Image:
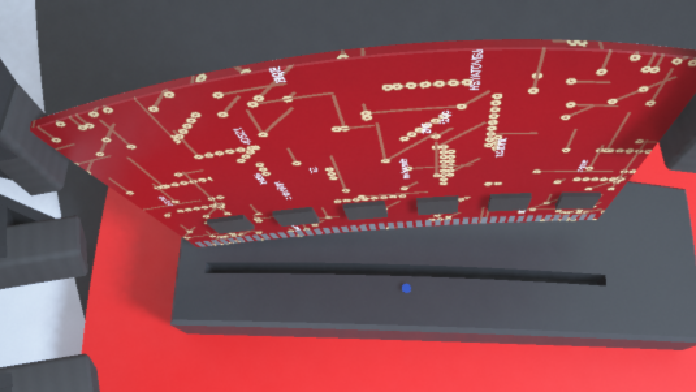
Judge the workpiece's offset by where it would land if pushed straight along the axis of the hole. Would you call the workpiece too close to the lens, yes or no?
No

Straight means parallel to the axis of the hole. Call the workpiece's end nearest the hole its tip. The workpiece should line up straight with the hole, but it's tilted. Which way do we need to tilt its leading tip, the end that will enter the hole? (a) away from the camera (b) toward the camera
b

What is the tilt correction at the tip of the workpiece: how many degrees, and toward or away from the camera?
3° toward the camera

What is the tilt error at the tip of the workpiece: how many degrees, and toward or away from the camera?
3° away from the camera

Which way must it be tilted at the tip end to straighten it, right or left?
left

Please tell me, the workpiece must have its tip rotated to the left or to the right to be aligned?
To the left.

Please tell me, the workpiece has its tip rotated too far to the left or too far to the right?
Too far to the right.

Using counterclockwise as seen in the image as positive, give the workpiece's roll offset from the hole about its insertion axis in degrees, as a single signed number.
4

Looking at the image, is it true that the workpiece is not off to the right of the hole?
Yes

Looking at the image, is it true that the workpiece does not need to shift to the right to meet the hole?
No

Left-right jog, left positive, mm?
-3.3 mm
